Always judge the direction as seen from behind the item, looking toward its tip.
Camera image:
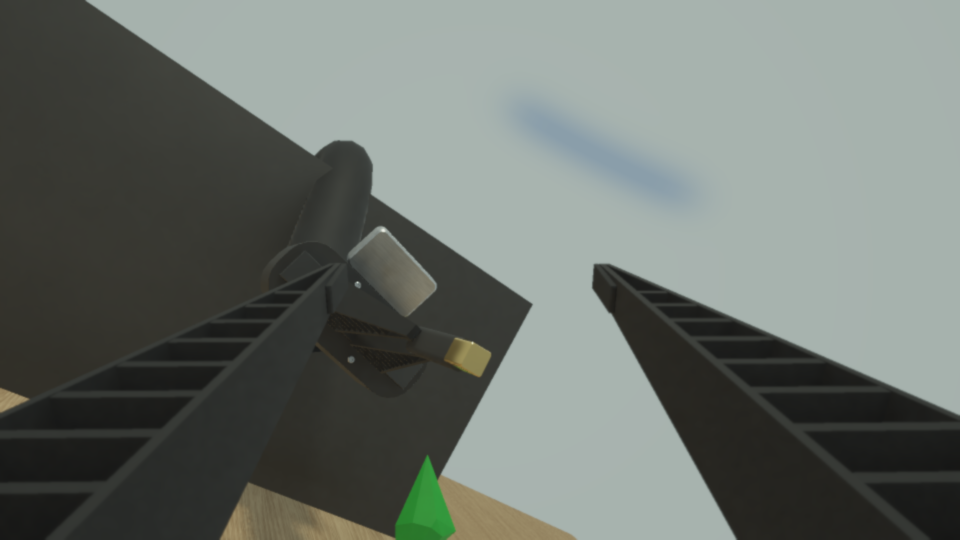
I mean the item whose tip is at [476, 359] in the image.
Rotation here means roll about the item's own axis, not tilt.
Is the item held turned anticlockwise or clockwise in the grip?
clockwise
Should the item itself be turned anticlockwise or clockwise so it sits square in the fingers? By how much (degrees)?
anticlockwise, 13.8°
